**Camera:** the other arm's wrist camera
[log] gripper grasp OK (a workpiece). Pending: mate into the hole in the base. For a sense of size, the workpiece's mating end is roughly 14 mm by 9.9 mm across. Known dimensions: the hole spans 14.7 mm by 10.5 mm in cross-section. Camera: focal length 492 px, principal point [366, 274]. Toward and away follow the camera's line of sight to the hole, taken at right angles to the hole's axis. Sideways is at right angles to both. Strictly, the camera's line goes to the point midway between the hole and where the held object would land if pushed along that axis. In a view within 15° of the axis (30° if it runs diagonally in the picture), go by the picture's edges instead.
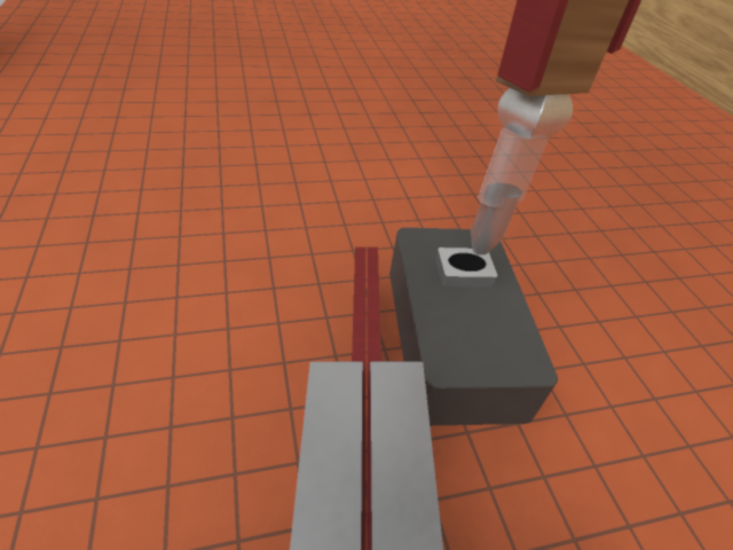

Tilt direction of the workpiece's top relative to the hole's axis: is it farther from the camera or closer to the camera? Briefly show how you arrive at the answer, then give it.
If it were straight, the workpiece would be seen about 52° from end-on
It's seen about 61° from end-on
Its top leans 61 - 52 = 9° farther from the camera, so its tip points closer to the camera
Answer: farther
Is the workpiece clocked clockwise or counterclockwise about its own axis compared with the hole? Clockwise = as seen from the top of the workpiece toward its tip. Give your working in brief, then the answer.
Across its tip, its midline runs from [475, 247] to [485, 254]
Matched to the hole, that would run from [478, 247] to [482, 254]
So it's rolled about 31° counterclockwise
Answer: counterclockwise
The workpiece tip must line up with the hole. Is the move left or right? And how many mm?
left, 3.3 mm
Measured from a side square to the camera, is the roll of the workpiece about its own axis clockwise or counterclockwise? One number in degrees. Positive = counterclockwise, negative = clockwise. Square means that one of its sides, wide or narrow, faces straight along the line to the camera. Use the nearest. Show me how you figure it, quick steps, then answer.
Across its tip, its midline runs from [475, 247] to [485, 254]
Square to the camera, that would run from [474, 248] to [487, 253]
So it's rolled about 31° clockwise
Answer: -31
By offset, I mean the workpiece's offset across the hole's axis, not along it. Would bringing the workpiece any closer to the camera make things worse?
Yes
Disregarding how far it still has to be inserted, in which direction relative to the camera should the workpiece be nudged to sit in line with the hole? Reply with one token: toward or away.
away
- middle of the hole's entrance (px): [467, 262]
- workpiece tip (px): [480, 250]
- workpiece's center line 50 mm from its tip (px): [535, 108]
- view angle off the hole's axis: 50°
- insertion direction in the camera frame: [-0.10, 0.71, 0.69]
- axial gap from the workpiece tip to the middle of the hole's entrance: 11.2 mm
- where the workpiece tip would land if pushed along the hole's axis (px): [472, 274]
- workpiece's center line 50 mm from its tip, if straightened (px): [527, 115]
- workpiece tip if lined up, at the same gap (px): [474, 238]
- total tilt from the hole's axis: 9°
